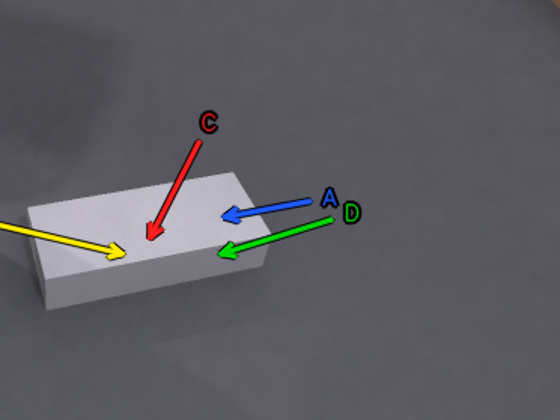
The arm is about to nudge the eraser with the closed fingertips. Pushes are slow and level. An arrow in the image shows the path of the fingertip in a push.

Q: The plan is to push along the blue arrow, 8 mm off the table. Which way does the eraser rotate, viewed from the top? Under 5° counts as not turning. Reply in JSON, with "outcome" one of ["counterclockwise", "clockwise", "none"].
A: {"outcome": "none"}
